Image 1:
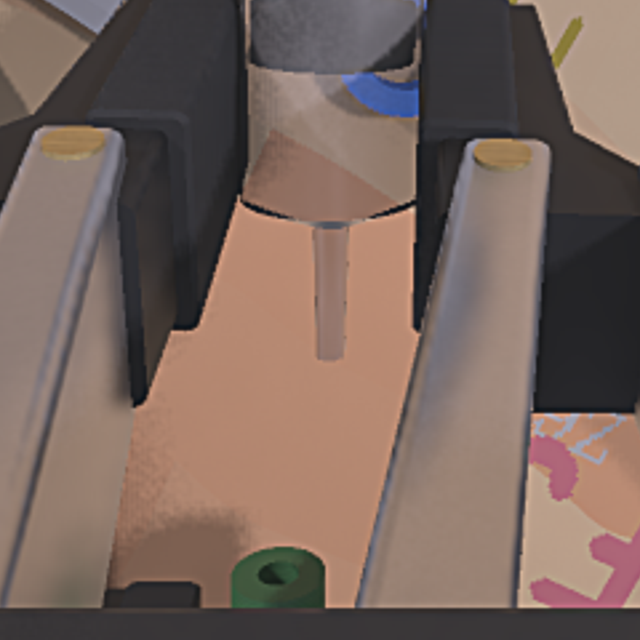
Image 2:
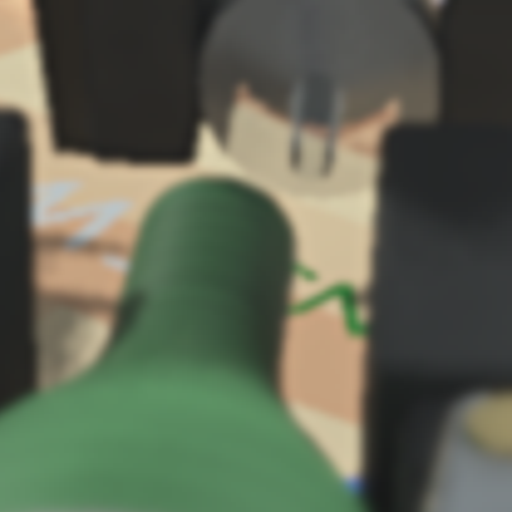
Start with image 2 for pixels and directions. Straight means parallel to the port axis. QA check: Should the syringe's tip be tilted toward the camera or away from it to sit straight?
The tip should be tilted 3° away from the camera.
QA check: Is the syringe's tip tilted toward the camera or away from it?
The tip is tilted 3° toward the camera.
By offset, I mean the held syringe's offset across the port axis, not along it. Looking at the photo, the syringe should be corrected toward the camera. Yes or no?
Yes
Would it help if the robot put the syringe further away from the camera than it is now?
No
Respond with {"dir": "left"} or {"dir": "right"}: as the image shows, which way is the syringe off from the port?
{"dir": "right"}
